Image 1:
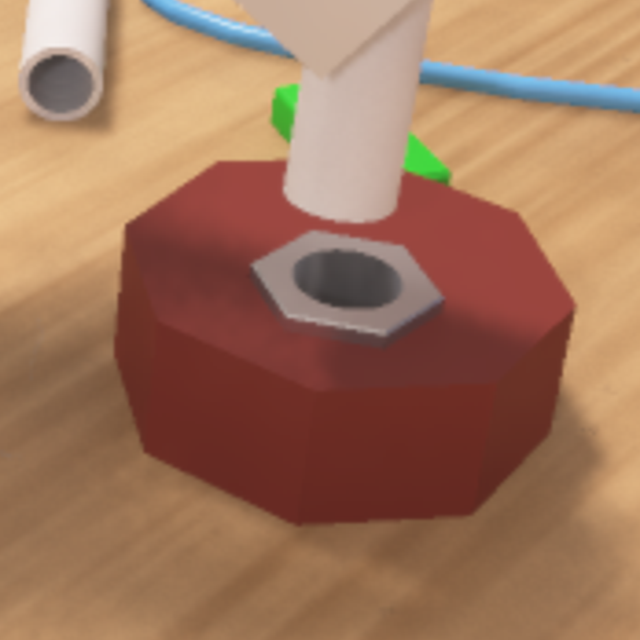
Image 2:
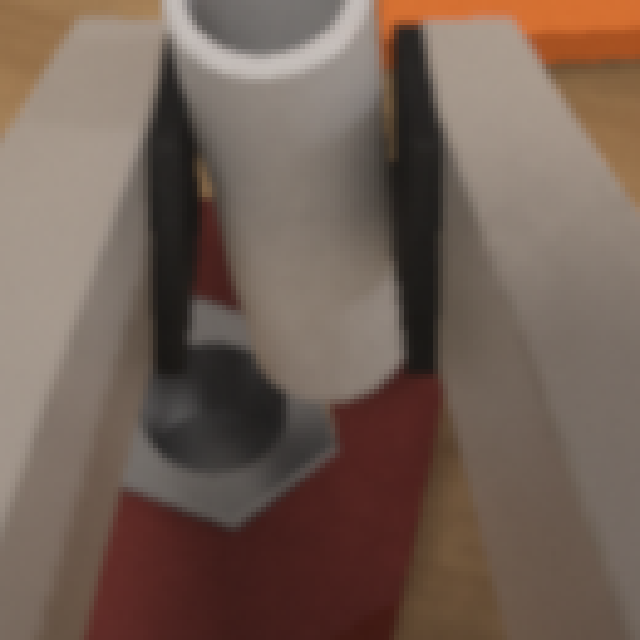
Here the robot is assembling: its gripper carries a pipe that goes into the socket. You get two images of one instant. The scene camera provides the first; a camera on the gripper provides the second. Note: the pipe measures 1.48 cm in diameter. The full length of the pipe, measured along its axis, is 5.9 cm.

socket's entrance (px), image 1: (347, 279)
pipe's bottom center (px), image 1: (339, 196)
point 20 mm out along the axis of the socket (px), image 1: (365, 154)
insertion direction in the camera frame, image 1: [-0.07, 0.87, 0.49]
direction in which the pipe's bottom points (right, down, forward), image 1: [-0.11, 0.90, 0.41]
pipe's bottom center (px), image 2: (329, 332)
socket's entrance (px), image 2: (213, 407)
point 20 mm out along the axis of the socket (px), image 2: (205, 330)
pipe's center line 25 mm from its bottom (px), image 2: (307, 214)
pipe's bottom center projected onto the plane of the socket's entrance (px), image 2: (326, 407)
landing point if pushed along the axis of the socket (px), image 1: (322, 320)
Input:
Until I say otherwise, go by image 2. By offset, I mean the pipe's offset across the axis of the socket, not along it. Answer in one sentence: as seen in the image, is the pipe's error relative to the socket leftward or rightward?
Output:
Its error is rightward.
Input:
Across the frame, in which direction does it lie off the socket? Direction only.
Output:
right
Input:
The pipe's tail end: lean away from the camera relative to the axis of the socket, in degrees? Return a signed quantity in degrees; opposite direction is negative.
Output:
0
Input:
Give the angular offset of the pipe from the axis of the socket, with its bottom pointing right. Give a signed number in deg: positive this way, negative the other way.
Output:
5
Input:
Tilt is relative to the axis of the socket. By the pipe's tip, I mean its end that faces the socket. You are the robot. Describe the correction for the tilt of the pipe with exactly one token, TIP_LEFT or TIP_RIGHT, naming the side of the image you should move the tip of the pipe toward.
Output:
TIP_LEFT
